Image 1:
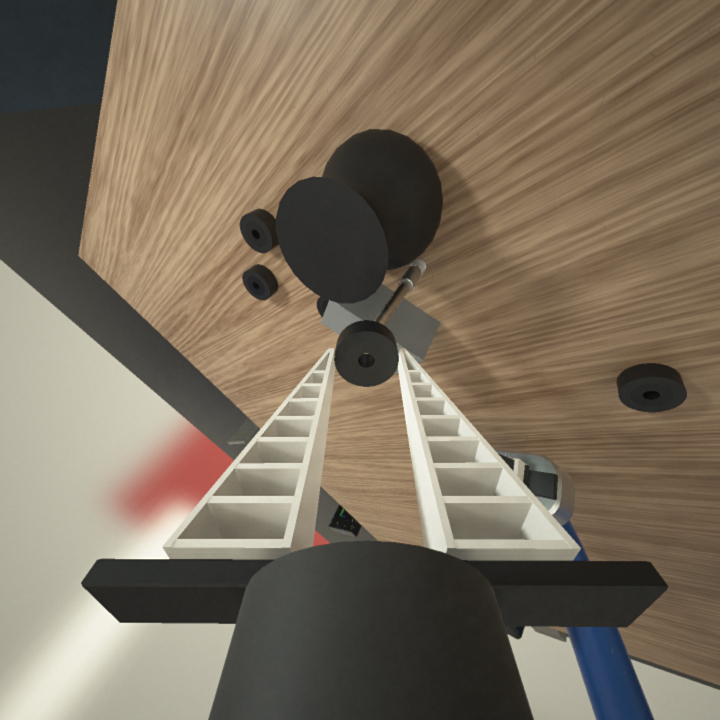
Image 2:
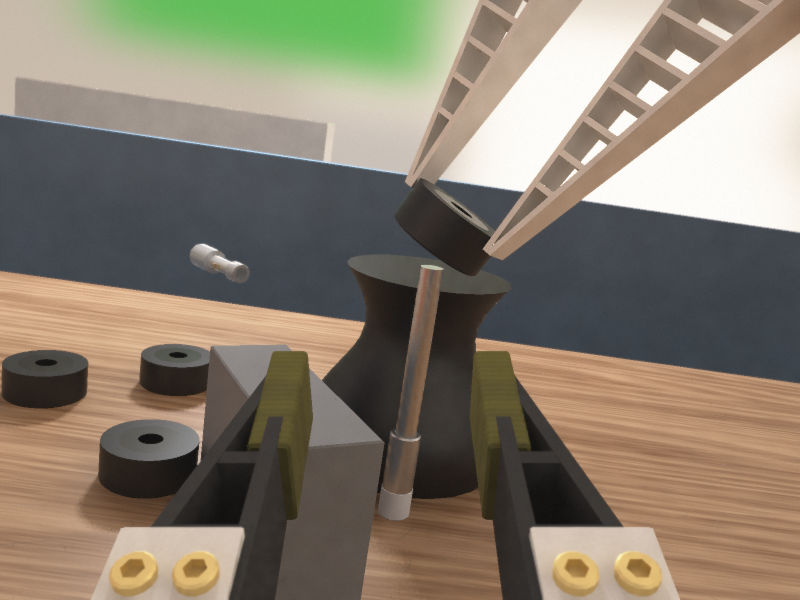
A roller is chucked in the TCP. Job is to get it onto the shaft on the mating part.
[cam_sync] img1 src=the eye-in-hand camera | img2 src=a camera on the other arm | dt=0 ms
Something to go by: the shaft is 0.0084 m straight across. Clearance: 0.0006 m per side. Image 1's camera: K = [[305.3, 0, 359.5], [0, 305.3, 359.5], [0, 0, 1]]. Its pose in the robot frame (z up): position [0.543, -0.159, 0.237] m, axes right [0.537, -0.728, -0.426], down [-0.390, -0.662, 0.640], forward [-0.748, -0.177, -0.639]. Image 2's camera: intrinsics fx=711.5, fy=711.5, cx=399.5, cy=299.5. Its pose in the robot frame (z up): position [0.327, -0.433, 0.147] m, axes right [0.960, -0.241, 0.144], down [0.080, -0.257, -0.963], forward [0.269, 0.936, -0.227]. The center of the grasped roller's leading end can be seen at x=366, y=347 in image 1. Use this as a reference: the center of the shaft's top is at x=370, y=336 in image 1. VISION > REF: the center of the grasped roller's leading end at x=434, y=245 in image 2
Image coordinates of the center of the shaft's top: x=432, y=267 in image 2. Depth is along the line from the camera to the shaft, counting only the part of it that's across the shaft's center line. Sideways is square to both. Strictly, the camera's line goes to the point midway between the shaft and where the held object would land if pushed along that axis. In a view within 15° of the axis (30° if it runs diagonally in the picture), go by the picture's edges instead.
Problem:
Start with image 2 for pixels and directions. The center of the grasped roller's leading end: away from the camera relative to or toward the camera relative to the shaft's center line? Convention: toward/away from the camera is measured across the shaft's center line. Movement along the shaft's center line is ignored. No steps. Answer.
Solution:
Toward
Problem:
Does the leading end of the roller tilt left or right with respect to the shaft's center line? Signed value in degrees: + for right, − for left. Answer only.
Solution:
-27.9
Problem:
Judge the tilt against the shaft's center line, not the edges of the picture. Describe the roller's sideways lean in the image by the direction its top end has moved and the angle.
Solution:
Right, 27.9°
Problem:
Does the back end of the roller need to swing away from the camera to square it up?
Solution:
Yes
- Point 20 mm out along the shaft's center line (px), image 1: x=356, y=356
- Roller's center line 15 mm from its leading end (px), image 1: x=366, y=359
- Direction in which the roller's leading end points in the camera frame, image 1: [0.01, -0.51, 0.86]
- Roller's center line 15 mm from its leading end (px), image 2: x=459, y=212
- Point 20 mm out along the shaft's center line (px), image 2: x=440, y=213
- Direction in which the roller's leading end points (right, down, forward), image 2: [-0.59, 0.77, 0.25]
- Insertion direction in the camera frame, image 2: [-0.14, 0.96, 0.23]
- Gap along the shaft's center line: 8 mm
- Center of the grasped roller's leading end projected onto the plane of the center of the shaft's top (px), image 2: x=431, y=268
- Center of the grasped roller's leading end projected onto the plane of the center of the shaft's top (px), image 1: x=371, y=339
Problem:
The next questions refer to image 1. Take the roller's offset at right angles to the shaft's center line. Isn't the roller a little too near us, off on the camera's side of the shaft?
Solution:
No
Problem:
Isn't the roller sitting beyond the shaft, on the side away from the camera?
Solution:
Yes
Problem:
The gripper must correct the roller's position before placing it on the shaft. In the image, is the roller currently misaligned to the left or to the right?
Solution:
To the right
